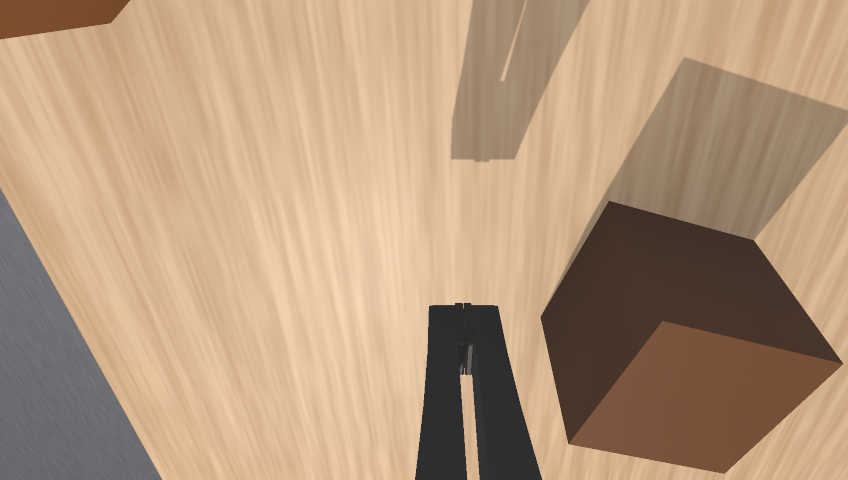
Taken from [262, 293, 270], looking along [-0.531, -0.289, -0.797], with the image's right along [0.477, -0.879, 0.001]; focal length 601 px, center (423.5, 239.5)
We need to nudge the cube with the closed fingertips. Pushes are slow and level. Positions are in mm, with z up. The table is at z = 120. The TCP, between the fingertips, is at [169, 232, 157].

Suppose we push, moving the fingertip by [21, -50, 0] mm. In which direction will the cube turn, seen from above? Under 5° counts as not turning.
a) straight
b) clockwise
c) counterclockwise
b

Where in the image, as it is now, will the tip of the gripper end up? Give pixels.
[664, 332]

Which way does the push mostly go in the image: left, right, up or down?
right

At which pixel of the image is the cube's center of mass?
[666, 336]

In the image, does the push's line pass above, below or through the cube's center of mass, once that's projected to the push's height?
Above it
